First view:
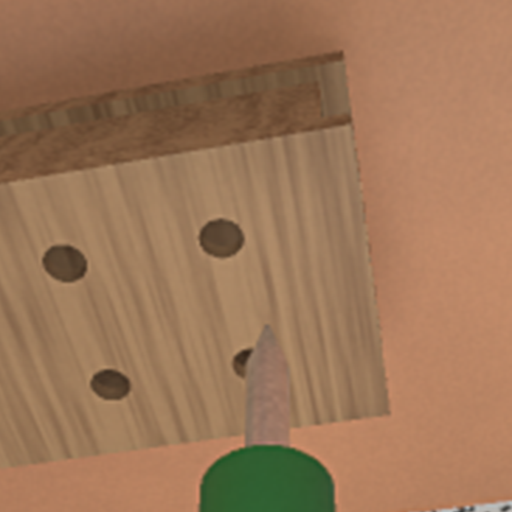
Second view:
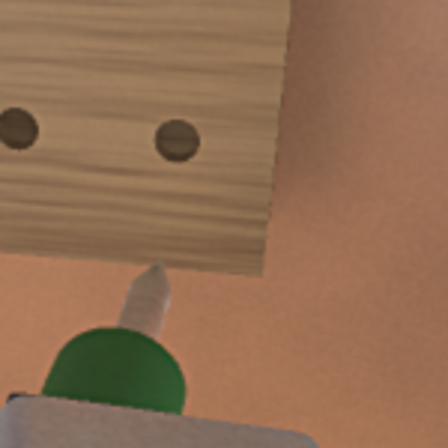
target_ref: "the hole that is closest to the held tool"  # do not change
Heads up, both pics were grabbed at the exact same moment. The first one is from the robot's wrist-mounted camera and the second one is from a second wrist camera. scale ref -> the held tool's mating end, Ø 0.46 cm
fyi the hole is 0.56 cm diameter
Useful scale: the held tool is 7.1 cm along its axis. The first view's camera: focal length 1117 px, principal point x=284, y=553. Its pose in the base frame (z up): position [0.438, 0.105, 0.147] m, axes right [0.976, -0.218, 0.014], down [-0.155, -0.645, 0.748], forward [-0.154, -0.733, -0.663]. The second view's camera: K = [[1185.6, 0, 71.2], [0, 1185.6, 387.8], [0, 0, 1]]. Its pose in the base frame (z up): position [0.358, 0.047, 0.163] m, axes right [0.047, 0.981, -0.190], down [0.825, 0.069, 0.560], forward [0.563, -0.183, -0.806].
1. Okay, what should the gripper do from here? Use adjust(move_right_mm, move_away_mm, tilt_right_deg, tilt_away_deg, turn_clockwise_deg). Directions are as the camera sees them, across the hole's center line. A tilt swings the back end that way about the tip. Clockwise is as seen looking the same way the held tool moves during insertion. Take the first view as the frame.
adjust(-5.5, 2.0, 0, -2, 0)
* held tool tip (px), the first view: x=267, y=326
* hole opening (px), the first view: x=221, y=238
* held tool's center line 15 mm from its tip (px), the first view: x=267, y=421
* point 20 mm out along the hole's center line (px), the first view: x=217, y=339
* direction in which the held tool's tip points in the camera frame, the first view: [-0.01, -0.77, 0.64]
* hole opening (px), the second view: x=177, y=141
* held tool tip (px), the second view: x=160, y=262
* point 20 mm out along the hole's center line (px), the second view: x=155, y=213
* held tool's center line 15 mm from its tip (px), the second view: x=136, y=332
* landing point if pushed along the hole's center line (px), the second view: x=181, y=185
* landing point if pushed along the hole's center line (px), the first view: x=266, y=225
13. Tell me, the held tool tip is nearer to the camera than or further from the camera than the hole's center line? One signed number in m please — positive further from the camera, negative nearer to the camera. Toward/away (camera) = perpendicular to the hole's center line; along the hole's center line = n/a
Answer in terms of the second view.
0.005
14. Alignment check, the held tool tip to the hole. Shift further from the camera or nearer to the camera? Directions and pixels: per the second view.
nearer
